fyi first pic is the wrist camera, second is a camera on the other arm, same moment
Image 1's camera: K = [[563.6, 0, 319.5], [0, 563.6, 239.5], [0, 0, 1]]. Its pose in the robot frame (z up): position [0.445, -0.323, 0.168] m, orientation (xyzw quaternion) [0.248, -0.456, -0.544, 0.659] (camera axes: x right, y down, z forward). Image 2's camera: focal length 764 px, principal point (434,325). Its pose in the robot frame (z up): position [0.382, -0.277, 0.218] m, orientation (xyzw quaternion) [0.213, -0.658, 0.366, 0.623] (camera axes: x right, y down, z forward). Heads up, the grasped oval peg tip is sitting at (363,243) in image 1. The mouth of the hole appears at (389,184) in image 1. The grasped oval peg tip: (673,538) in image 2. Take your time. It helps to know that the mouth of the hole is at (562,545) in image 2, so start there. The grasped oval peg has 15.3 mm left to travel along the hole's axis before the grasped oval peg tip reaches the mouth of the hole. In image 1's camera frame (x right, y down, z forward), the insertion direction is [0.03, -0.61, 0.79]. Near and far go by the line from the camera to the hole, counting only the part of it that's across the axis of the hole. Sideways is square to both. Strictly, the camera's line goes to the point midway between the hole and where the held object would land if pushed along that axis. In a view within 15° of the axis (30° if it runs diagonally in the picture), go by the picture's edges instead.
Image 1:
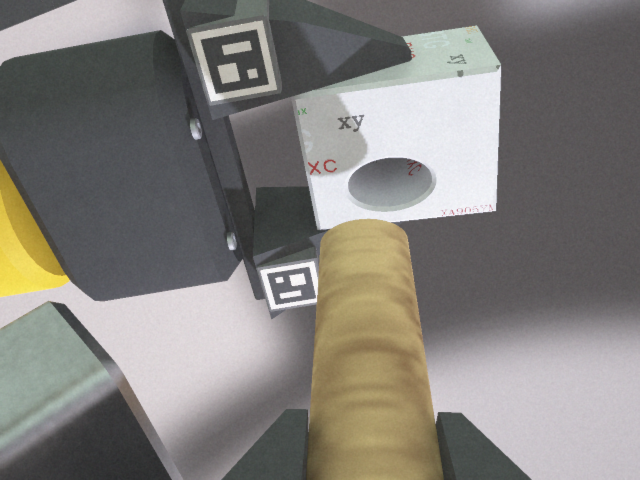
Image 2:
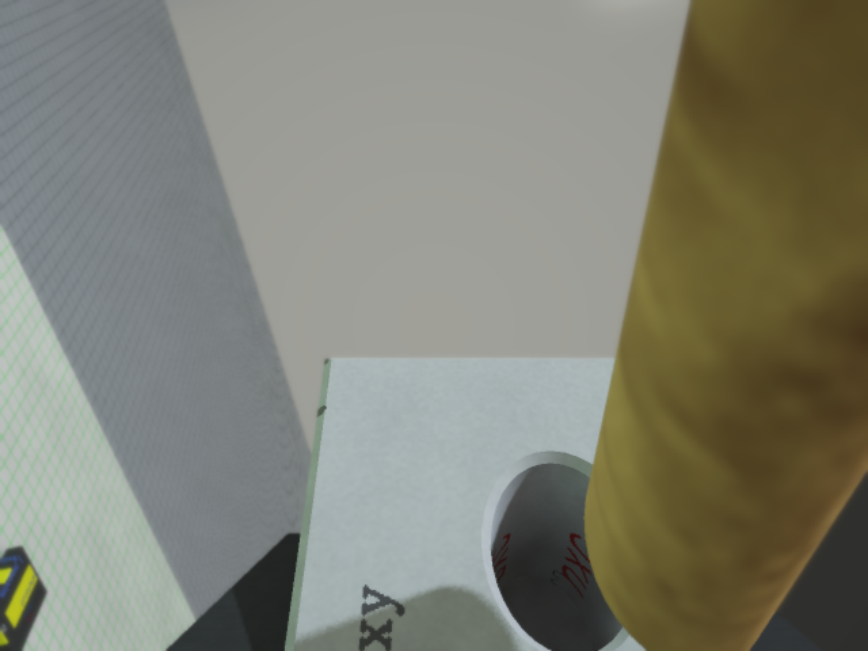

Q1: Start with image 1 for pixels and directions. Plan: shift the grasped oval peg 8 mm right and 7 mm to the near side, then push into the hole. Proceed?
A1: Not yet. Twist the grasped oval peg 2 deg counterclockwise, as seen from its tail end. Then make that move, and slide it straight in.

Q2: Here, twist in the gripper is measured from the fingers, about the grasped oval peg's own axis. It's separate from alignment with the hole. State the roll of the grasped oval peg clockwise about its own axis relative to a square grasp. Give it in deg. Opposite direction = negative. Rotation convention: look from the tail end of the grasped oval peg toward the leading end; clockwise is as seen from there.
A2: -6
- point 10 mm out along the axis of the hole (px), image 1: (392,206)
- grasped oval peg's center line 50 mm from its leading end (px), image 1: (371,411)
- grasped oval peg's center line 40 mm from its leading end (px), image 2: (844,91)
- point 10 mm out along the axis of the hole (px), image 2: (575,491)
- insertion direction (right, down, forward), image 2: [0.00, 0.71, 0.70]
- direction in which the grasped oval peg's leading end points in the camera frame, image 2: [0.02, 0.71, 0.70]
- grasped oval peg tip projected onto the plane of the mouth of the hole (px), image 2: (638,620)
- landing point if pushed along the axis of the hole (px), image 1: (362,208)
